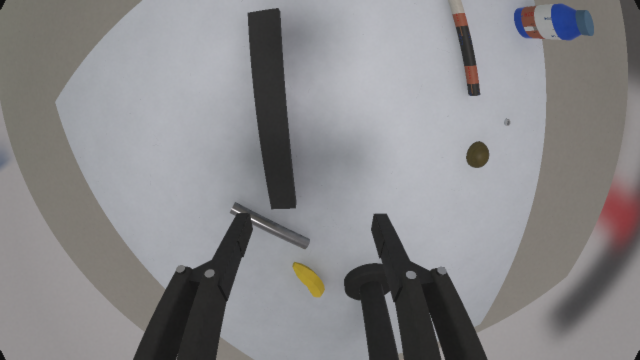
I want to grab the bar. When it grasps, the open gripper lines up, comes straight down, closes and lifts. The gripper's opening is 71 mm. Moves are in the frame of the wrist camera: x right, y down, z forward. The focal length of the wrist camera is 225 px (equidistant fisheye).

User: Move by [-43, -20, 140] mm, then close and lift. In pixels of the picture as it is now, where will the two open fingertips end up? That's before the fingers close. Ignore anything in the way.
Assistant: [251, 183] and [309, 184]

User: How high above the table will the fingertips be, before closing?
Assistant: 10 mm

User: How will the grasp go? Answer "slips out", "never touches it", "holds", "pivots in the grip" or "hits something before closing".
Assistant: holds
